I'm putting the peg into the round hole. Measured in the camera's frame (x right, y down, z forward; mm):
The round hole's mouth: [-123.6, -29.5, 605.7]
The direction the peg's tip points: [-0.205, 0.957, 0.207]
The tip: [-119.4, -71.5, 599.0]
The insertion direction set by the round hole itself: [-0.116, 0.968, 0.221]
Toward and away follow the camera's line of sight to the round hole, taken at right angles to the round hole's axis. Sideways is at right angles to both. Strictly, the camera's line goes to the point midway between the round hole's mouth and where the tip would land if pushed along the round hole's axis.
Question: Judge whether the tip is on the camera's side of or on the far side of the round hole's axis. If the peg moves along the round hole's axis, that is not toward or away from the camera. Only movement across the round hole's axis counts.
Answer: Far side
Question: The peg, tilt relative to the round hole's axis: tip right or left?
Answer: Left
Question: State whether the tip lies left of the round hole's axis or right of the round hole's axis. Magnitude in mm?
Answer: Left, 0.3 mm
